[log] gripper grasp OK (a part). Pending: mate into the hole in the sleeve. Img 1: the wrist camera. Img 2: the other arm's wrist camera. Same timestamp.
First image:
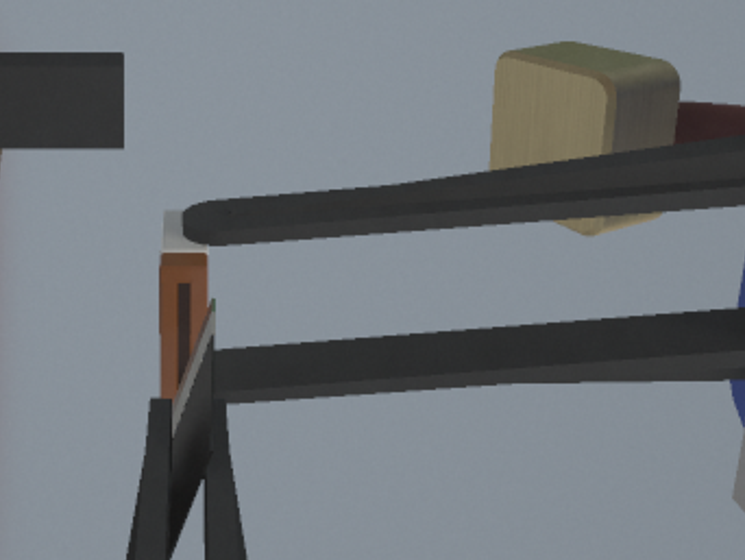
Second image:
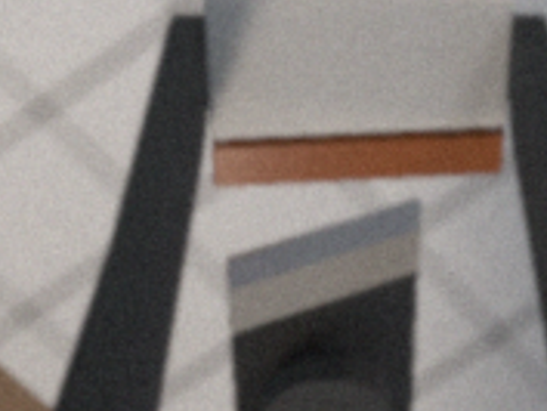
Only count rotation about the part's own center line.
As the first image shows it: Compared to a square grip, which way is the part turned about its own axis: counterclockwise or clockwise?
clockwise
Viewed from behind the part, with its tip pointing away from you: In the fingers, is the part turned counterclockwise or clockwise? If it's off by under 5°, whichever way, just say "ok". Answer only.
clockwise
